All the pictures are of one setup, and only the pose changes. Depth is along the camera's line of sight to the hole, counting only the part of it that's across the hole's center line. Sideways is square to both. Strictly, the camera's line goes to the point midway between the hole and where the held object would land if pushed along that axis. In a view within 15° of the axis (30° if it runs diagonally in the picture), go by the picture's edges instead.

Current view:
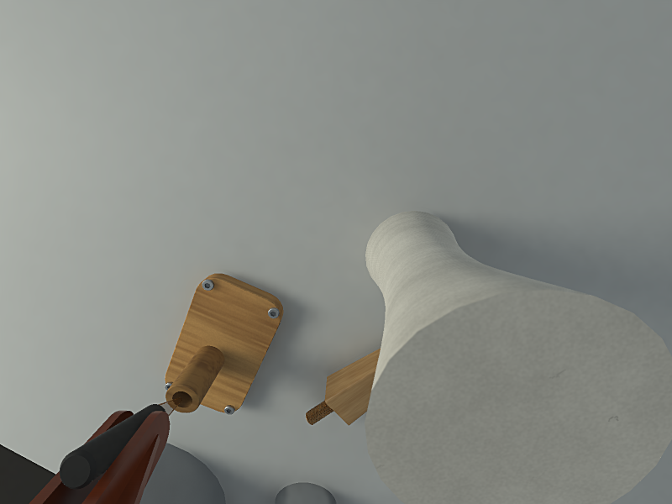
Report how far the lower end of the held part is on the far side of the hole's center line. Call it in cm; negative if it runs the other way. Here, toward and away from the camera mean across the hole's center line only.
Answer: -0.1
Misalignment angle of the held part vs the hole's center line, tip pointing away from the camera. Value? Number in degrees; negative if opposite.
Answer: +22
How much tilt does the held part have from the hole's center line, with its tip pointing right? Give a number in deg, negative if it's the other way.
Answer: +12
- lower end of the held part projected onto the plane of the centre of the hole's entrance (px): [181, 397]

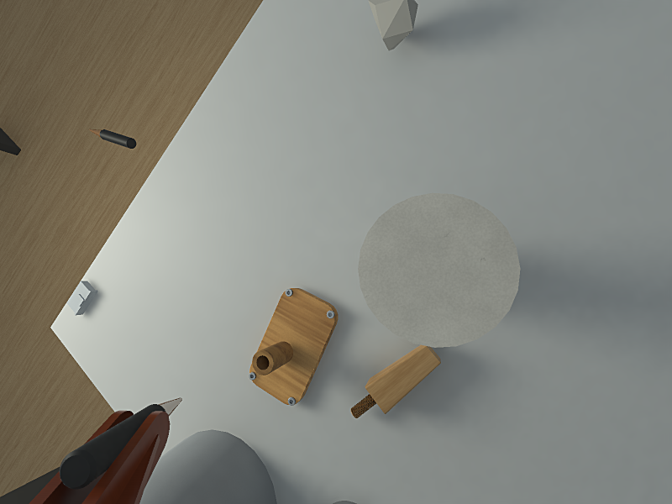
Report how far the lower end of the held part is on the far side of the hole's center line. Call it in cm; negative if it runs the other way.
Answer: +0.4
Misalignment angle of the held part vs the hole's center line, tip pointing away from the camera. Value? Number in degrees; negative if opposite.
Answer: +16
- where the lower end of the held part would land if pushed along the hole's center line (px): [257, 362]

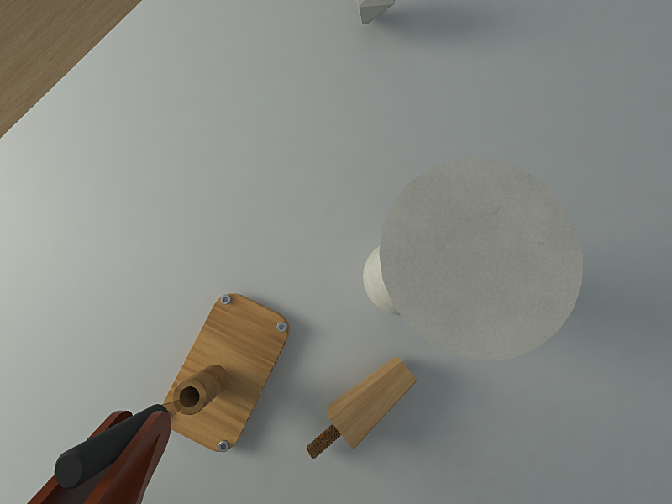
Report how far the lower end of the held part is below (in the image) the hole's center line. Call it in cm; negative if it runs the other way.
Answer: 0.0
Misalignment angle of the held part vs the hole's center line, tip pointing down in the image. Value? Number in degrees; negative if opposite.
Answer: 0
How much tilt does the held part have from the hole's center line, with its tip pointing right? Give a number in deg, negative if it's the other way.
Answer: +5
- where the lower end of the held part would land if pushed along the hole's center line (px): [189, 397]

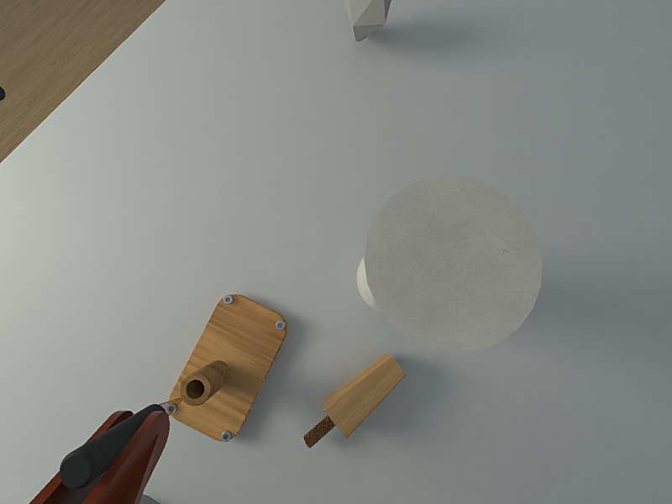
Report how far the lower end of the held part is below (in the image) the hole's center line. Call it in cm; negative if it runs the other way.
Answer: 0.0
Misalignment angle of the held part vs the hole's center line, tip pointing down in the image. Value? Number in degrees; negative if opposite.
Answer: 0
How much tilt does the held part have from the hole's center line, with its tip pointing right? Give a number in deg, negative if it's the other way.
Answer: 0
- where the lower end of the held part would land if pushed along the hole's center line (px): [195, 389]
